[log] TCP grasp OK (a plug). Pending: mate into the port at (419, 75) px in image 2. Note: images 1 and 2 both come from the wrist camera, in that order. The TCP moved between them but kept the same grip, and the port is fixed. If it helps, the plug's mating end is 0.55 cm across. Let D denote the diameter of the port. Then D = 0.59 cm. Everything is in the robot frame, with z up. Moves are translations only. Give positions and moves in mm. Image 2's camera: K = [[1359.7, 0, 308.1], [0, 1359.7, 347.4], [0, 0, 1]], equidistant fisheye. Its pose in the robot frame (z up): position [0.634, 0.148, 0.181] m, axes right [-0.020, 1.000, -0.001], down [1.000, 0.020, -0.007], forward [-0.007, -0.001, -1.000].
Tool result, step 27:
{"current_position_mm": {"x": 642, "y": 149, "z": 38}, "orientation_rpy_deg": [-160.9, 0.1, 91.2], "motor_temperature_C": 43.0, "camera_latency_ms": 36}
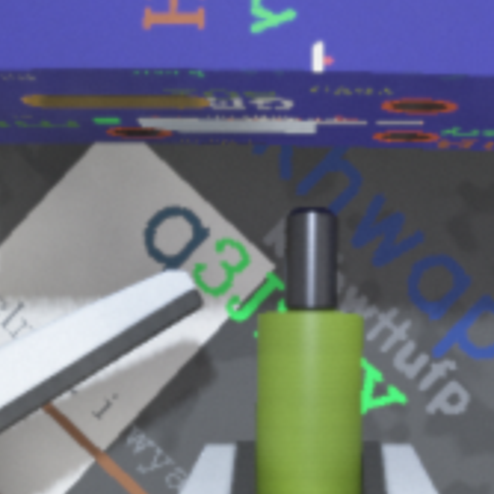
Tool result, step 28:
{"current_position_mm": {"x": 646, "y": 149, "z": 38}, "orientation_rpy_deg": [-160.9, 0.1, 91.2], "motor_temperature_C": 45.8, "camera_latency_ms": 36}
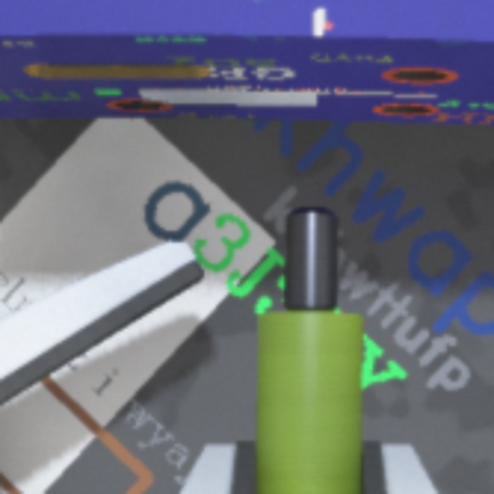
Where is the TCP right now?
{"x": 646, "y": 149, "z": 38}
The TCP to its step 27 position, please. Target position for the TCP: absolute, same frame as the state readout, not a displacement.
{"x": 642, "y": 149, "z": 38}
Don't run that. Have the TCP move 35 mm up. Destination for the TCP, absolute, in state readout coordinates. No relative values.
{"x": 646, "y": 149, "z": 73}
